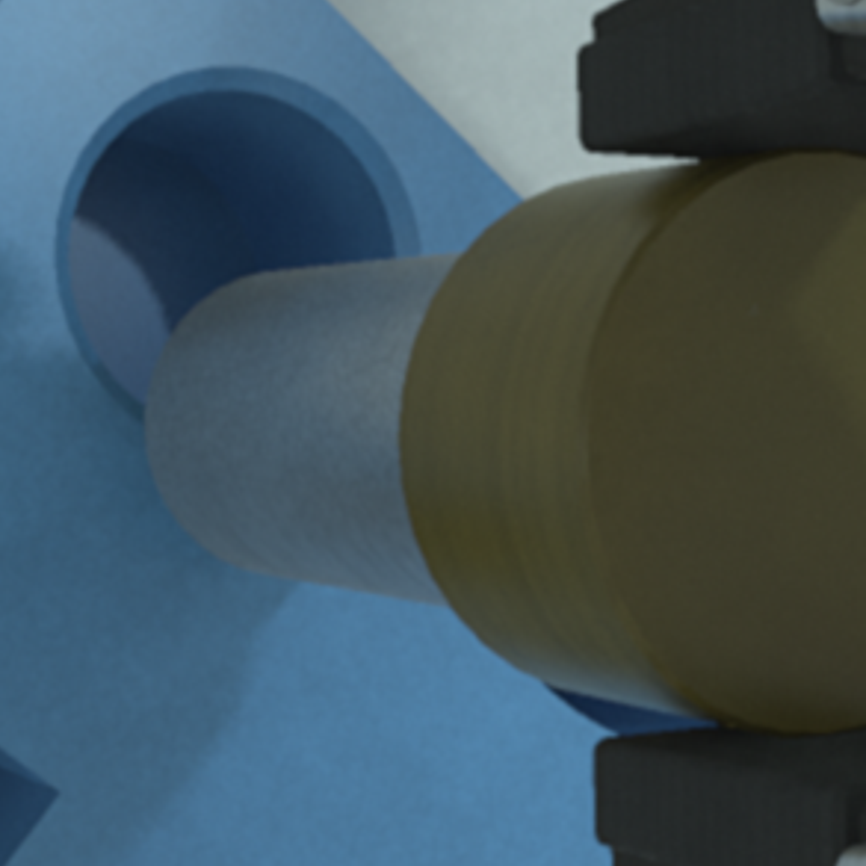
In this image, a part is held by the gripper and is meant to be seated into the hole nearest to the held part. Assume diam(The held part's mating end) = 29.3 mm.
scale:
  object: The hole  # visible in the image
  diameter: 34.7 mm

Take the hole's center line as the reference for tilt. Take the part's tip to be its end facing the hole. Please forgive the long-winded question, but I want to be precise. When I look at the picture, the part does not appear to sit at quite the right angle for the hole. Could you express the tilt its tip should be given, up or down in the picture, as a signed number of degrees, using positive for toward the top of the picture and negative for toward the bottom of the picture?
-2°

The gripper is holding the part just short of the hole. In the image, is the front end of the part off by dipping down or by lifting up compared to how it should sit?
up

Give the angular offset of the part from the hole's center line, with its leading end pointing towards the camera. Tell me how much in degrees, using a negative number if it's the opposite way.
1

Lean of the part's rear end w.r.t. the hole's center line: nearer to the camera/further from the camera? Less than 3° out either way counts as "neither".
neither

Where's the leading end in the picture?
[290, 423]

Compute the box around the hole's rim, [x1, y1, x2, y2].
[75, 88, 405, 437]

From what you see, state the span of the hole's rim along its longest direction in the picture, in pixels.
353 px

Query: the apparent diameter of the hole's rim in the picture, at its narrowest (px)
324 px

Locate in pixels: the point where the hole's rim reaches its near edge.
[77, 278]

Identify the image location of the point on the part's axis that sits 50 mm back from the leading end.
[565, 434]

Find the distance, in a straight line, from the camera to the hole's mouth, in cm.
21.5 cm

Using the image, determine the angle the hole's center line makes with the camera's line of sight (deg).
23°

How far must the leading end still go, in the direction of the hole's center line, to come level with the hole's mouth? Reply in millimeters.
8 mm

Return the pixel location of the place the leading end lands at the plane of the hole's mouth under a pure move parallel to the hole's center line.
[257, 424]

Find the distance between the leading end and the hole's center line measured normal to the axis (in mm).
16 mm
